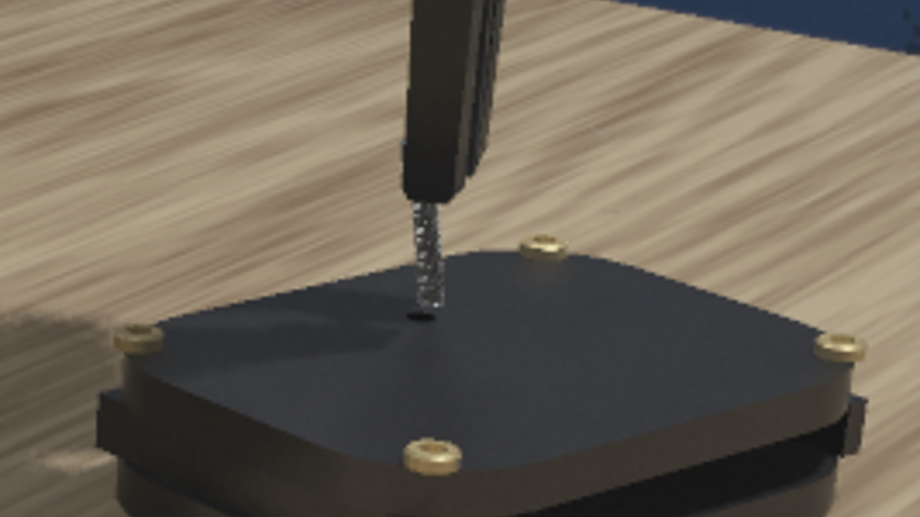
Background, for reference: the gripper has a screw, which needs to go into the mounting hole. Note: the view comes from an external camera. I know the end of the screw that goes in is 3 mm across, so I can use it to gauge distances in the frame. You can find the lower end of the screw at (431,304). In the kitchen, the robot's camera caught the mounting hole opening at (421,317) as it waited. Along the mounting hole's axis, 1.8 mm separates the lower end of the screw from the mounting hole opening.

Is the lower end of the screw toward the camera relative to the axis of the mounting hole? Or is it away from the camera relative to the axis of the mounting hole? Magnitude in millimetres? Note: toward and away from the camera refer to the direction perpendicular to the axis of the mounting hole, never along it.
toward, 1.1 mm
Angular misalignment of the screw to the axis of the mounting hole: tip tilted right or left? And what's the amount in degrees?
right, 9°
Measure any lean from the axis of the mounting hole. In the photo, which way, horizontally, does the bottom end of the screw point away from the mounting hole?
Right
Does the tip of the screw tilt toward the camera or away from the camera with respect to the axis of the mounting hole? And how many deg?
Can't tell exactly from this view: somewhere between 22° toward and 6° away. I'd look again from closer, or from another side.
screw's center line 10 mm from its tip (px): (425,214)
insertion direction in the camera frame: [-0.04, 0.89, 0.46]
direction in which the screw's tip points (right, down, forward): [0.12, 0.90, 0.42]
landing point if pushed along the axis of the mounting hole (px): (429,320)
